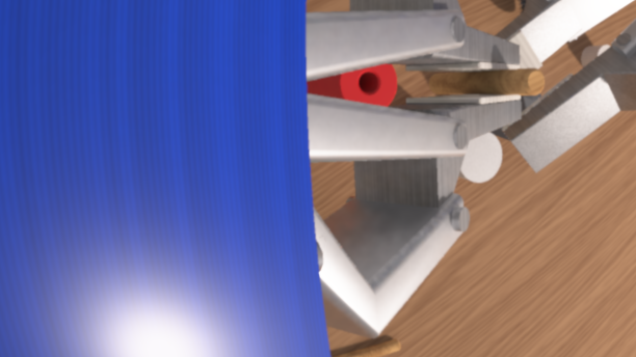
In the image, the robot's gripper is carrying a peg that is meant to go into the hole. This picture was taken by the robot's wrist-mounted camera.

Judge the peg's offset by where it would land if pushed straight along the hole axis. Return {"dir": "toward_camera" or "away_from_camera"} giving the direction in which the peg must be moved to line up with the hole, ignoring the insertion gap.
{"dir": "toward_camera"}
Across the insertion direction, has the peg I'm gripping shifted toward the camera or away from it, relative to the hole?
It has shifted away from the camera.
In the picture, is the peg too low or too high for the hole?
It's too low in the picture.
